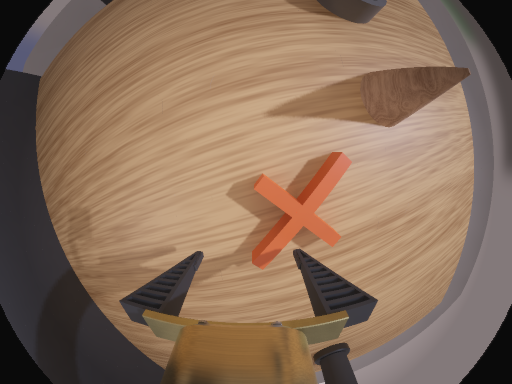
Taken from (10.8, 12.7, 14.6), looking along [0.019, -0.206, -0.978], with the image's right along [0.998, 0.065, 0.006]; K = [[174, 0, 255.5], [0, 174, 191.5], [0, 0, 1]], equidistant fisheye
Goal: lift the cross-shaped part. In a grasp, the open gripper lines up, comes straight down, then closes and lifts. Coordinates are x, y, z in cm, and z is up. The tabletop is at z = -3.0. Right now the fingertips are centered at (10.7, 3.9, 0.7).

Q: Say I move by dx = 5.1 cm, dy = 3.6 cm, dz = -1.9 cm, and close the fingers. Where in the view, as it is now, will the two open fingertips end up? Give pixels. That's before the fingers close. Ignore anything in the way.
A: (259, 216) and (340, 211)

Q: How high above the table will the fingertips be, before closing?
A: 1.8 cm

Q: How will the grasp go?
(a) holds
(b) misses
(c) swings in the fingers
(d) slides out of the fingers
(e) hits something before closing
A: a
